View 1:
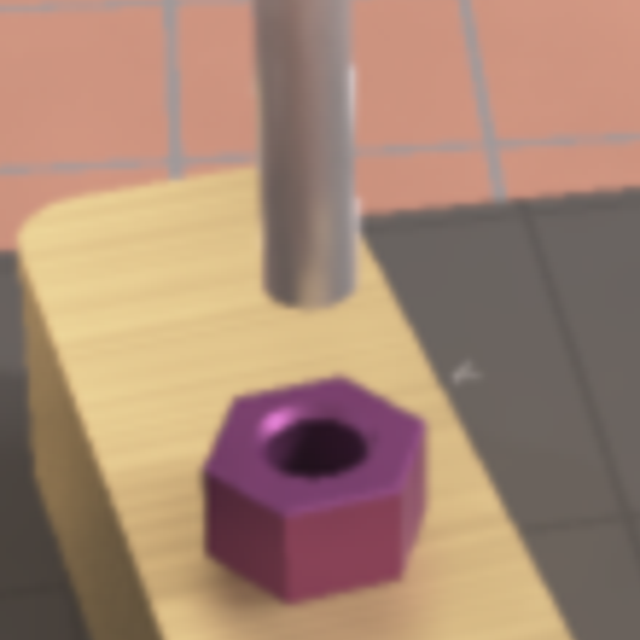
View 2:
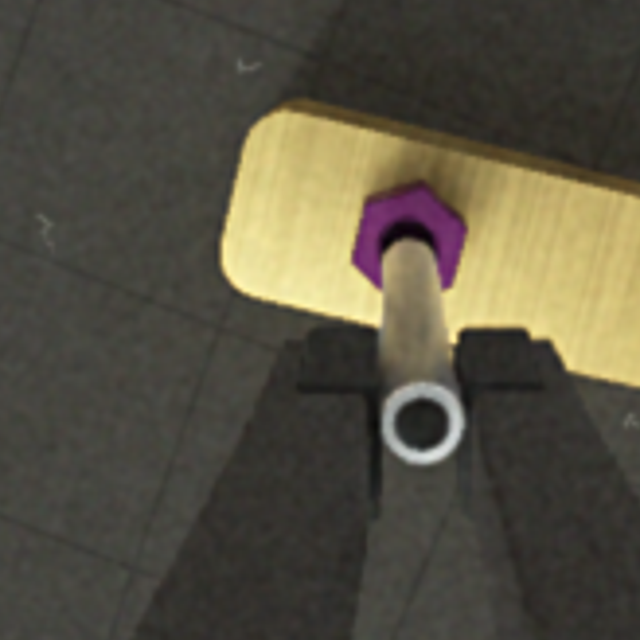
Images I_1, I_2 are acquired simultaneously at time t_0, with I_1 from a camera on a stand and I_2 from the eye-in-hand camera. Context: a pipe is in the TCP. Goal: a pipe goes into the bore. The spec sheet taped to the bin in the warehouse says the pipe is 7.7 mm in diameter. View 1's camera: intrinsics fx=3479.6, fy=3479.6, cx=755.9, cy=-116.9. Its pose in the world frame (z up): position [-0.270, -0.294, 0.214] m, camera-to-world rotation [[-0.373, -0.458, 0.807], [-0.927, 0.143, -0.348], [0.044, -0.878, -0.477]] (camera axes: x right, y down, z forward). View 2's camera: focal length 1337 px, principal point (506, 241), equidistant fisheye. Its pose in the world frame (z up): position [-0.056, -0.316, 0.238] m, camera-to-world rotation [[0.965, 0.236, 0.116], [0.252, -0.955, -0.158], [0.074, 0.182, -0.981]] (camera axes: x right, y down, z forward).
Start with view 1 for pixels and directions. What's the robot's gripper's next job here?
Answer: It's lined up and straight, so guide it straight in.
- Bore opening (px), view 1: (315, 440)
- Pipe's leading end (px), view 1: (310, 282)
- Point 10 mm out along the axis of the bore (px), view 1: (313, 341)
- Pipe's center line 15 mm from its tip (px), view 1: (305, 123)
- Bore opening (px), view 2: (408, 247)
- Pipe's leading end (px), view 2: (409, 266)
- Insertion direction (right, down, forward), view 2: [-0.07, -0.18, 0.98]
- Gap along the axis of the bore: 15.8 mm
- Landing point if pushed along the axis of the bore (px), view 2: (408, 245)
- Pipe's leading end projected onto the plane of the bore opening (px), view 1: (313, 441)
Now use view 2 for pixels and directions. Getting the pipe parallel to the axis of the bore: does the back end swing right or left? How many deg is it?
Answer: 1° left
